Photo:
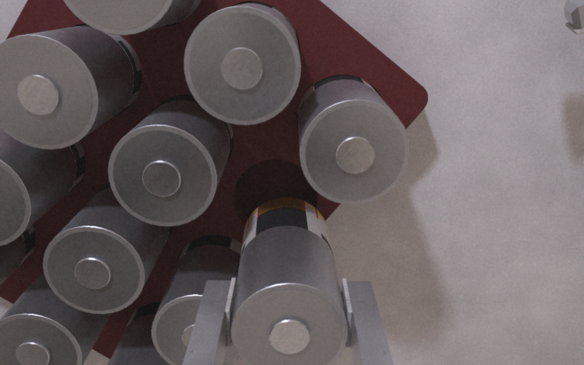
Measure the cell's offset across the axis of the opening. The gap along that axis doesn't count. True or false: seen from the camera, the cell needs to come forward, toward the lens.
True
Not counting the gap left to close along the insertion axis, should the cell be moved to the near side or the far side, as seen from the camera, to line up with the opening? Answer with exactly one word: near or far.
near
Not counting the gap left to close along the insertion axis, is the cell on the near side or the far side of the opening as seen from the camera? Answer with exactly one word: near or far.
far
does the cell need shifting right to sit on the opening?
no
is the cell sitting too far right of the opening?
yes
